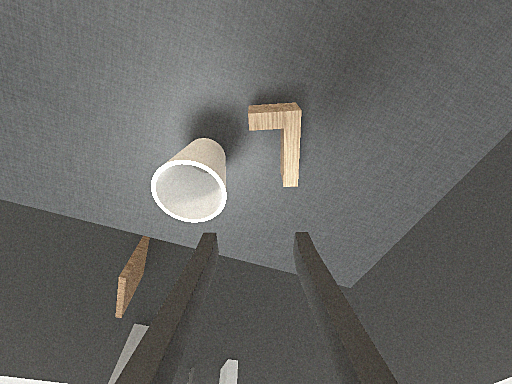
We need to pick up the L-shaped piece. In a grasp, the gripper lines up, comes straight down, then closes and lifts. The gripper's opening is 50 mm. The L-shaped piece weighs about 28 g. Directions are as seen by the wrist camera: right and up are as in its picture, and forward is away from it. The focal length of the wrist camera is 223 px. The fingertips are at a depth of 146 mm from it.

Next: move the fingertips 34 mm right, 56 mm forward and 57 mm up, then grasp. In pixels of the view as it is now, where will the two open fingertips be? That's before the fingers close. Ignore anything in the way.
[265, 165] and [321, 165]

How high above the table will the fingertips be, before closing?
41 mm

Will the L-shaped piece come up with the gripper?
No
